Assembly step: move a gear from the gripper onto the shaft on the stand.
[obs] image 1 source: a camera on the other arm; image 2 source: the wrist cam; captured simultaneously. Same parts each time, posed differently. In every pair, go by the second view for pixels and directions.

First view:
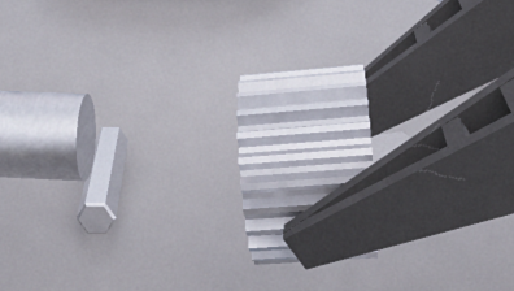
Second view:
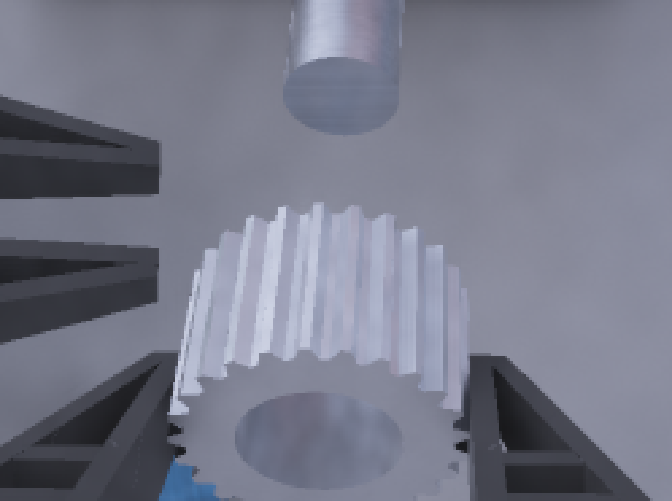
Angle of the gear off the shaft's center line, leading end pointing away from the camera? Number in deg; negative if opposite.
+7
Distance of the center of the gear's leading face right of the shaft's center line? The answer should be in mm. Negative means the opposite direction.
+0.6
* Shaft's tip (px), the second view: [341, 97]
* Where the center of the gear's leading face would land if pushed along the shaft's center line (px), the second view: [344, 122]
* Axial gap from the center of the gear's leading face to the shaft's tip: 24.3 mm

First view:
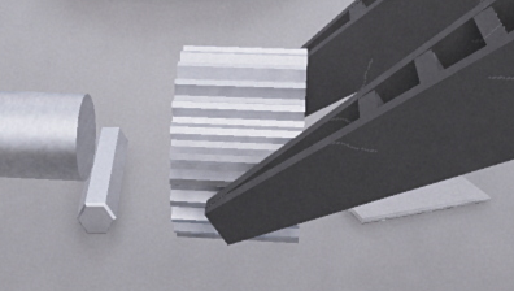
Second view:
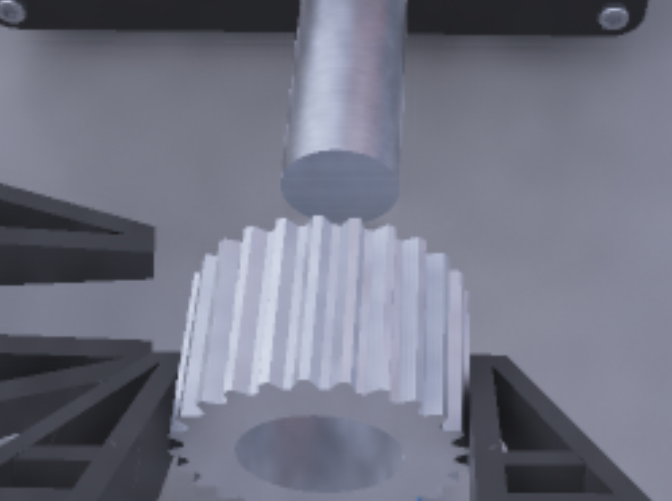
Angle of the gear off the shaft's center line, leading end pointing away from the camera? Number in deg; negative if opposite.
0
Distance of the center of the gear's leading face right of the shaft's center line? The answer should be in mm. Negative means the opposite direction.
0.0
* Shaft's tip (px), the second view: [340, 188]
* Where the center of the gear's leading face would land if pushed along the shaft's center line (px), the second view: [340, 188]
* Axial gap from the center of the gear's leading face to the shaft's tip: 14.4 mm

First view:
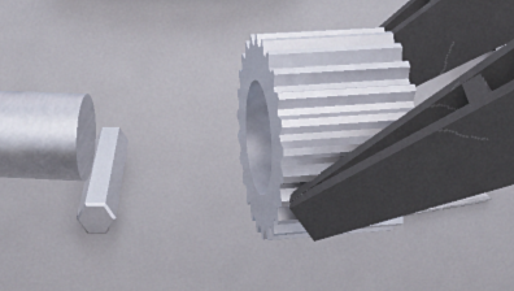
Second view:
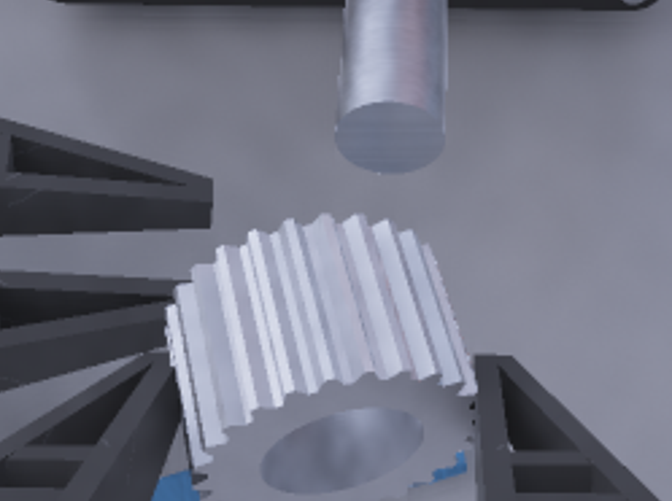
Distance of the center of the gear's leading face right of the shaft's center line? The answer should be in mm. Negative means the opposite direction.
-8.1
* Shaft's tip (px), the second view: [390, 138]
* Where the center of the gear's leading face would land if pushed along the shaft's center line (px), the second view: [321, 112]
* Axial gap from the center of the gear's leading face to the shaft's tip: 25.8 mm

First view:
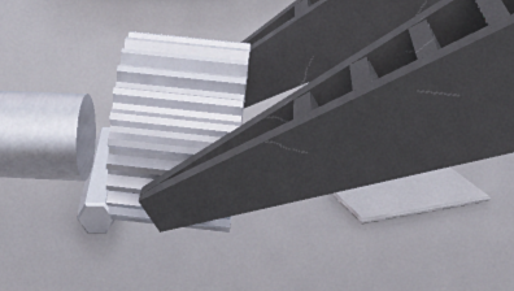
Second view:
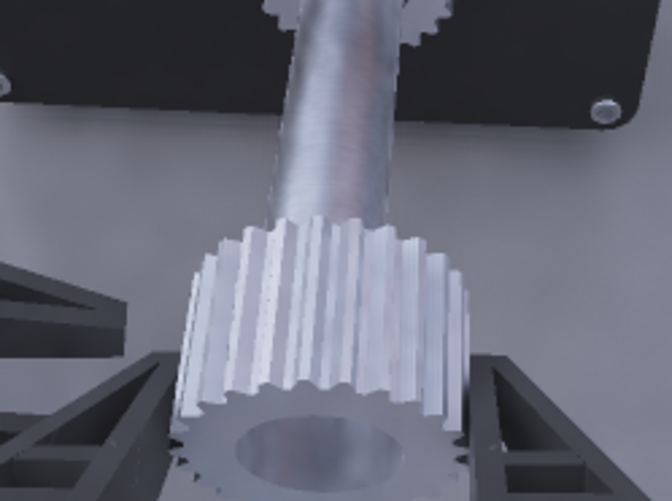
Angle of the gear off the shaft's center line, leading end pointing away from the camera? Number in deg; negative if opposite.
-5
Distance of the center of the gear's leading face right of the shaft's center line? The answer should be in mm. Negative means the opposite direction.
+1.5
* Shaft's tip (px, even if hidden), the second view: [320, 267]
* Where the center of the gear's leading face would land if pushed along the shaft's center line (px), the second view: [336, 259]
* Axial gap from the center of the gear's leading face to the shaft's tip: 5.2 mm

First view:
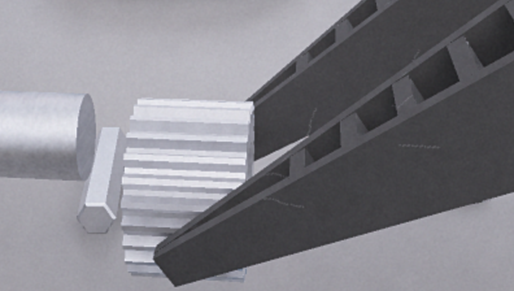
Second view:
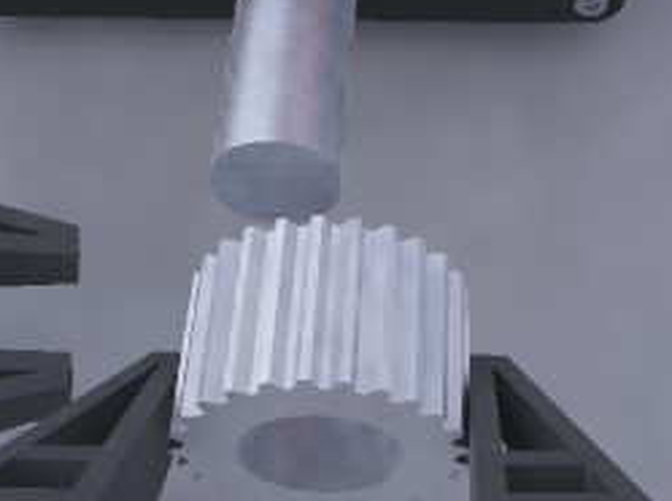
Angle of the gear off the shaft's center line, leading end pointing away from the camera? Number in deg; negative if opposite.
0
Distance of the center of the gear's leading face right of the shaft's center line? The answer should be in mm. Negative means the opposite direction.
+6.6
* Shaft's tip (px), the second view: [275, 184]
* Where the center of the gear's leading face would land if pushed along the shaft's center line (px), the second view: [335, 247]
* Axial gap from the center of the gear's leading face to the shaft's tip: 6.5 mm
